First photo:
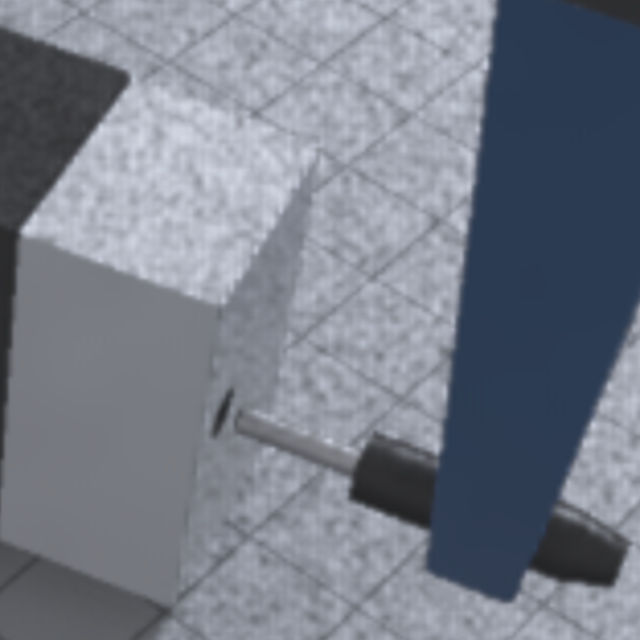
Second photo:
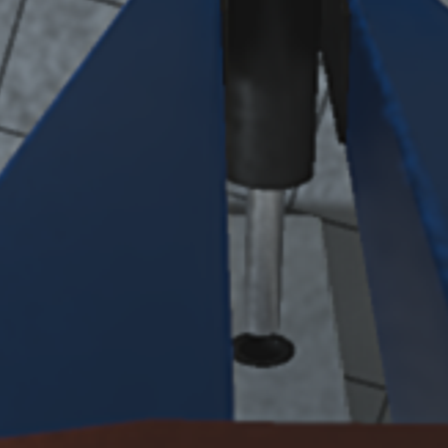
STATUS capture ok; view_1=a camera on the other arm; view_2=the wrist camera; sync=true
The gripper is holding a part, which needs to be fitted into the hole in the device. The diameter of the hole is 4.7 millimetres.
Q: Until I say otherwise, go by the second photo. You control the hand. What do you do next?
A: It's lined up and straight, so push it straight in.
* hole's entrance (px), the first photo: (222, 413)
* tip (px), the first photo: (237, 418)
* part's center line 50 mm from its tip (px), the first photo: (589, 553)
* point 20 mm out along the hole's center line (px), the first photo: (360, 465)
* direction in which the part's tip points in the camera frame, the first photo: [-0.91, -0.36, 0.19]
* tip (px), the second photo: (261, 330)
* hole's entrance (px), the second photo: (260, 349)
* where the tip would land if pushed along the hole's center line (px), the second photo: (260, 349)
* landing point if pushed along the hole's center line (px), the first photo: (222, 412)
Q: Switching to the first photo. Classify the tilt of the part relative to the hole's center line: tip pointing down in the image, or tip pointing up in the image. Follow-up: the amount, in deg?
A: up, 0.3°
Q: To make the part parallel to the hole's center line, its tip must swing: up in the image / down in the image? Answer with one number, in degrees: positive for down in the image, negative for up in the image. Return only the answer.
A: 0.3
